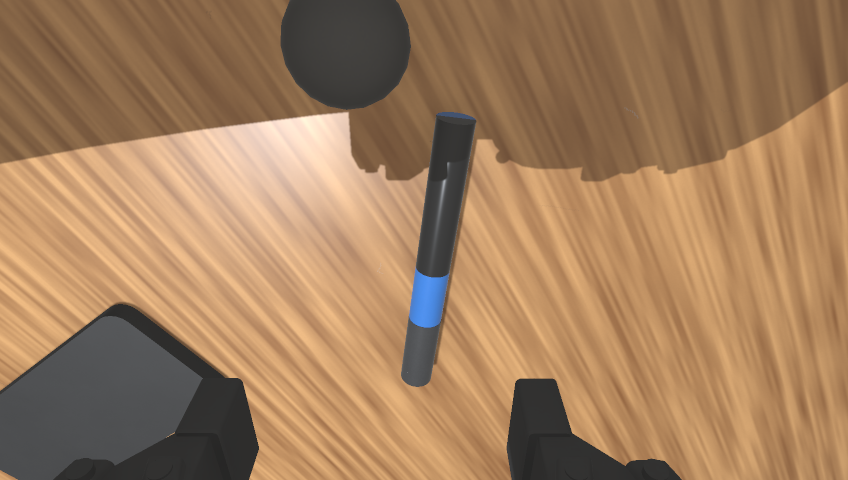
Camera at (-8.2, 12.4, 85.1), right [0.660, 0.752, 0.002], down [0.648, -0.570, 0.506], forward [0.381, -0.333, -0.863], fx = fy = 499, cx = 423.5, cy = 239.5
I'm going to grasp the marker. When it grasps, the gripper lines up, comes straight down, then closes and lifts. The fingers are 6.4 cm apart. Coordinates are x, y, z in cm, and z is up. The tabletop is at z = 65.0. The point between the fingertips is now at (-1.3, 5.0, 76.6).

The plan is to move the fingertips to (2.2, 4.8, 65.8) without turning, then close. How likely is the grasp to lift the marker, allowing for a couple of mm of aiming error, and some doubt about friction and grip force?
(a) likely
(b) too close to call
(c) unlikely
b
